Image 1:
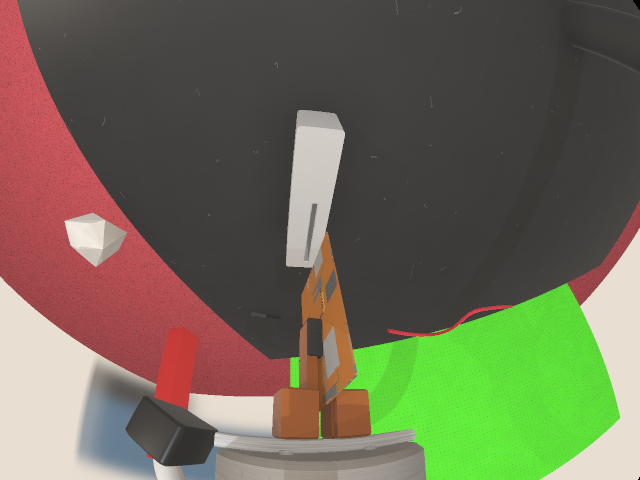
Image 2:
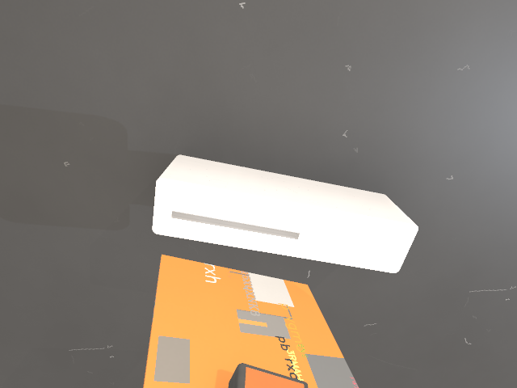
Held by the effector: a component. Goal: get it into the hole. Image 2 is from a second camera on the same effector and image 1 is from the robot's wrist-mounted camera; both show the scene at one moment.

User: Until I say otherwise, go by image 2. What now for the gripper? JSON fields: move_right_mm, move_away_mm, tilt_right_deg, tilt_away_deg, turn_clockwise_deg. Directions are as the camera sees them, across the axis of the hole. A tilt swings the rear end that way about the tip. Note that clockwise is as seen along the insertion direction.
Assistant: {"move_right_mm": -2.7, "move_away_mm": -0.8, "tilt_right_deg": -10, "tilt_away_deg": -2, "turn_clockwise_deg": -11}

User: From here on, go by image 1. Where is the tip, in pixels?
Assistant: (313, 267)

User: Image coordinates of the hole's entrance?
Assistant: (310, 235)

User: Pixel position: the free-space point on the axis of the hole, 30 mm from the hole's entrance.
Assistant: (311, 268)

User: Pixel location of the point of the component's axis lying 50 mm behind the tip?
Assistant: (320, 333)

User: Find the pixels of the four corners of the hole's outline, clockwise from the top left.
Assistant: (312, 204), (317, 204), (308, 261), (304, 261)

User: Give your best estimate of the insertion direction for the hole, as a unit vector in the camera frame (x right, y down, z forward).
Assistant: [-0.04, -0.71, 0.70]

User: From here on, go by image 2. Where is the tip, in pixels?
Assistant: (240, 271)

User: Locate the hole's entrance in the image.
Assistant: (236, 226)

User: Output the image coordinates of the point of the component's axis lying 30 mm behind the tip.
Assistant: (256, 343)

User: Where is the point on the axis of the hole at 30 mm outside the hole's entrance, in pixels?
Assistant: (232, 266)

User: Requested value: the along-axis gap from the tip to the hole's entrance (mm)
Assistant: 31.3 mm

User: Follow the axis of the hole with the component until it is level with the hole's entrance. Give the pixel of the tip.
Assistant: (242, 228)

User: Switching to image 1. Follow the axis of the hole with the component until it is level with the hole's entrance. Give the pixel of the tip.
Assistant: (311, 233)
